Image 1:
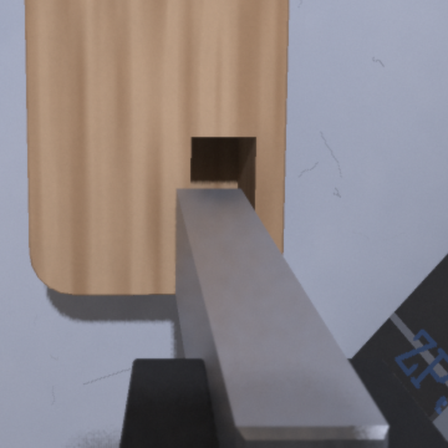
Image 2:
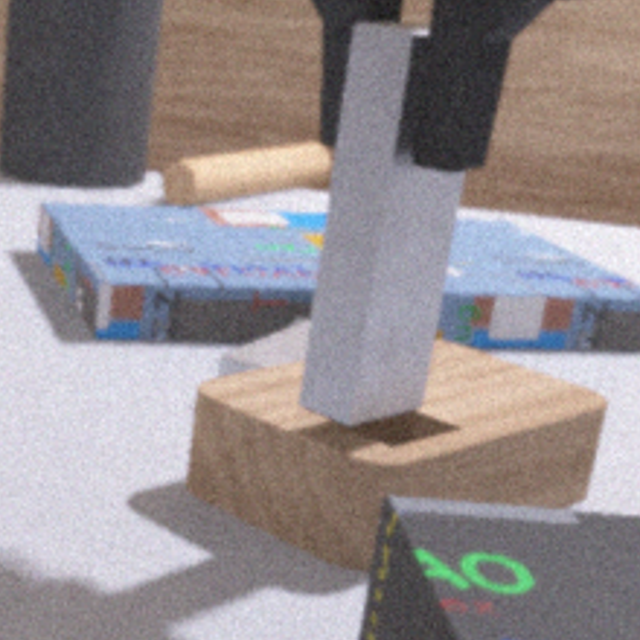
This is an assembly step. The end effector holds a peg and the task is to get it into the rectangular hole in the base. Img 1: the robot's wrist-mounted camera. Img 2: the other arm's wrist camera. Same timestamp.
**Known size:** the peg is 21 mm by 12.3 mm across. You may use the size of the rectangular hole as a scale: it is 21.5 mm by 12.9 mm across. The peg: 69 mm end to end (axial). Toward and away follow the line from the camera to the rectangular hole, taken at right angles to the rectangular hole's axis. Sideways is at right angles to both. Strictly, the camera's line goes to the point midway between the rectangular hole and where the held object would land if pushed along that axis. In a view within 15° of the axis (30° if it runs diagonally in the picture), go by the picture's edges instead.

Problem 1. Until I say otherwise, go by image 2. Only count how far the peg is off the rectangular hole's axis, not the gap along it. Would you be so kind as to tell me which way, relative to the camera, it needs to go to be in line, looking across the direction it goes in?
Away from the camera

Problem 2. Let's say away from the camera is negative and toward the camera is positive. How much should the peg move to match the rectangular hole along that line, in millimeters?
-5.1 mm

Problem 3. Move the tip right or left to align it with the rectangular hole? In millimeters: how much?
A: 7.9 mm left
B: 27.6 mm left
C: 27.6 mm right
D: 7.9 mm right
D

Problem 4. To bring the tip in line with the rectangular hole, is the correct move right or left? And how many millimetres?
7.9 mm right
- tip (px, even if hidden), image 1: (207, 240)
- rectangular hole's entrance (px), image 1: (222, 190)
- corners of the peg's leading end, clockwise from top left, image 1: (179, 191), (236, 191), (235, 289), (178, 290)
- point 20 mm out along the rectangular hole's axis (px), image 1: (240, 225)
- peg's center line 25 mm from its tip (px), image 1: (227, 301)
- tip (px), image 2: (360, 409)
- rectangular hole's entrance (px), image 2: (401, 427)
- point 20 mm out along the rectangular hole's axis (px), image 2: (418, 325)
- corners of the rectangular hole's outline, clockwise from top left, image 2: (337, 425), (409, 408), (463, 428), (391, 448)
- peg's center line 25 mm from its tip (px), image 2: (381, 278)
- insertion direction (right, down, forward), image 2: [-0.07, 0.93, 0.37]
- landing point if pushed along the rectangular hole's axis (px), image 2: (357, 429)
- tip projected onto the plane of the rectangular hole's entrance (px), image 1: (205, 233)

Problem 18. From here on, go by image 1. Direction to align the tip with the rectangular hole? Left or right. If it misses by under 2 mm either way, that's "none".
right
